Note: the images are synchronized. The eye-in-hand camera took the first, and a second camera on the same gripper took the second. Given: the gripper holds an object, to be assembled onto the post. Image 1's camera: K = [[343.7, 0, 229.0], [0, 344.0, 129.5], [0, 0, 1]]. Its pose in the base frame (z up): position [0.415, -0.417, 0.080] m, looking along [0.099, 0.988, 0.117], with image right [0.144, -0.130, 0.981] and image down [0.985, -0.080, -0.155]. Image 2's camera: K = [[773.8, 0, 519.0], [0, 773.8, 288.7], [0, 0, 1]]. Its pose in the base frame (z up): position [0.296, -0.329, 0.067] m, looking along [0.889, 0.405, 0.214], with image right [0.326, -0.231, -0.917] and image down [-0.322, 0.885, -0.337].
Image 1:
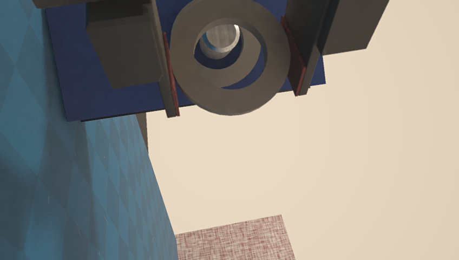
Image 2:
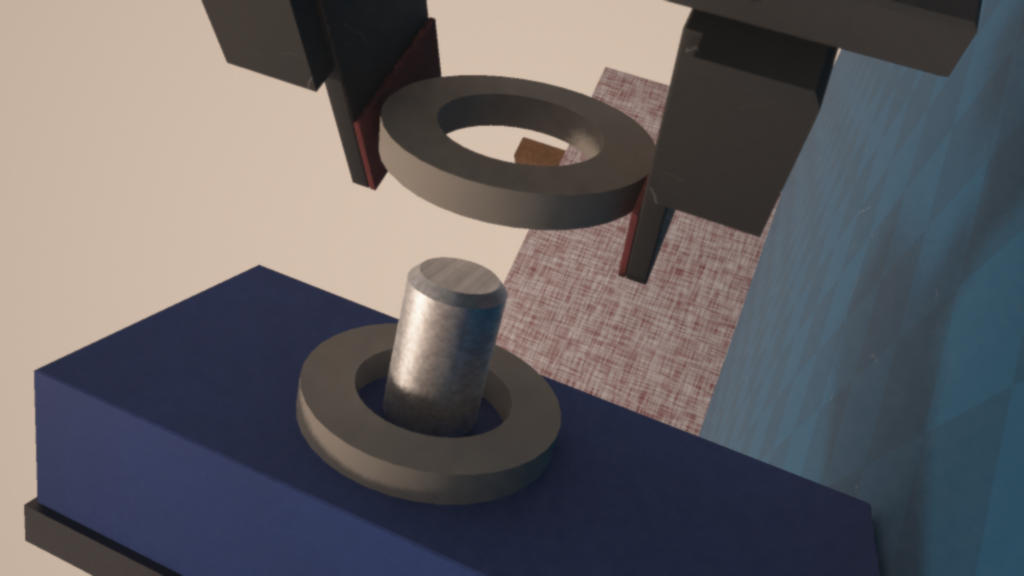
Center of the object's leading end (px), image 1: (229, 58)
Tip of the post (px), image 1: (221, 32)
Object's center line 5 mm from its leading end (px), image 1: (231, 53)
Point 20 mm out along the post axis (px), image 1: (228, 20)
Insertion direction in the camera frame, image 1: [-0.13, -0.08, 0.99]
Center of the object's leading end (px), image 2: (515, 160)
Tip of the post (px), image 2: (460, 274)
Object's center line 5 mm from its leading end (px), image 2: (520, 128)
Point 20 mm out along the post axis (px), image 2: (490, 138)
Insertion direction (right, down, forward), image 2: [-0.23, 0.88, 0.41]
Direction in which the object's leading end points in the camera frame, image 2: [-0.15, 0.81, 0.57]
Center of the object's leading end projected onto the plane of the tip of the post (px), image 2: (493, 253)
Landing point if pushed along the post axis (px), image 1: (224, 63)

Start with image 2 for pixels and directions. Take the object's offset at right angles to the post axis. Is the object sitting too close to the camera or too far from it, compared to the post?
Too far

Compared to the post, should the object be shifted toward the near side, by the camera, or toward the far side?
Toward the near side, 10.8 mm.

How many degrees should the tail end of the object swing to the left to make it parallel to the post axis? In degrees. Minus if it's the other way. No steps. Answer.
-4

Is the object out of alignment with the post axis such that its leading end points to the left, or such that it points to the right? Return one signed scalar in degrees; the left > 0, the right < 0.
-4

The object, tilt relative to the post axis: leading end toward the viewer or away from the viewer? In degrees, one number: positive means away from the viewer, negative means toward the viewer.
10

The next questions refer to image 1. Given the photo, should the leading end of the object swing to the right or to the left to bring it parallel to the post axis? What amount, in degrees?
1 degree left

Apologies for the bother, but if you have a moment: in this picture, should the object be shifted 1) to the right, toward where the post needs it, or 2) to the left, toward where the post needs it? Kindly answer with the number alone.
2
